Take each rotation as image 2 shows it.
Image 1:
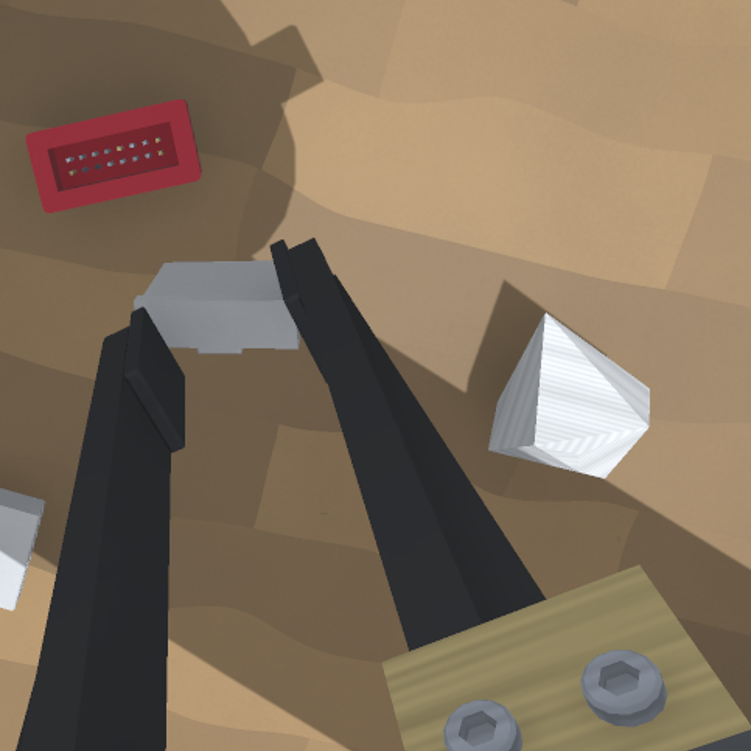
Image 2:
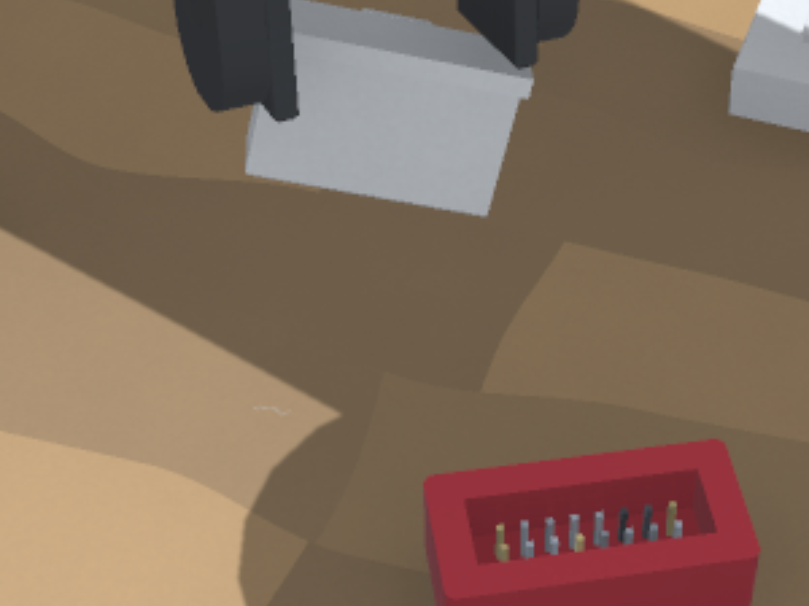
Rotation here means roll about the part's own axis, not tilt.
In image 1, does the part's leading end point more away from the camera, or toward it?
Away
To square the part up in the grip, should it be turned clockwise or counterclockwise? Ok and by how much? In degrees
Counterclockwise, 21°
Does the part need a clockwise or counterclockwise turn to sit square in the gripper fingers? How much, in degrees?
Counterclockwise, 21°
